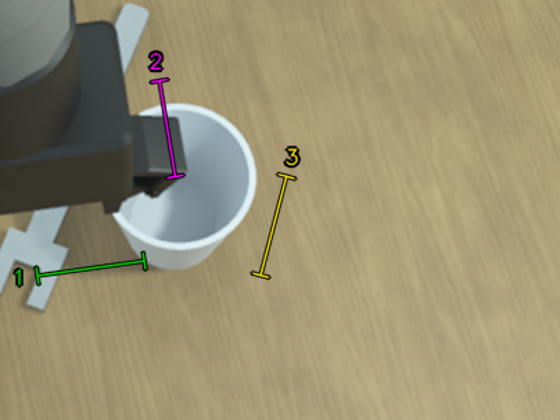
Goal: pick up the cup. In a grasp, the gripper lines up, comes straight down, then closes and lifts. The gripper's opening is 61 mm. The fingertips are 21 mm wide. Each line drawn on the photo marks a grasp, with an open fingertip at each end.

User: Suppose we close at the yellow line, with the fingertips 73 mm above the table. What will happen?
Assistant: The fingers miss it, and close on air.
